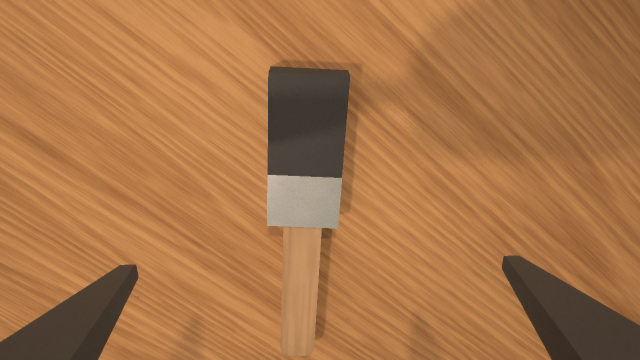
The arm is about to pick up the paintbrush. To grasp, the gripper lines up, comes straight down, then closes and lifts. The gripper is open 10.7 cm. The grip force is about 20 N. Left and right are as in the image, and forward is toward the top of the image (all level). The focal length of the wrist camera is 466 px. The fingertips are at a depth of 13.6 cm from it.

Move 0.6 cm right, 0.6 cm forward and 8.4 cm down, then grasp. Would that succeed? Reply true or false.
true

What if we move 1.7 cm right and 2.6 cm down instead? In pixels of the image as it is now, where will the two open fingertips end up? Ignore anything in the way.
(214, 224) and (524, 216)
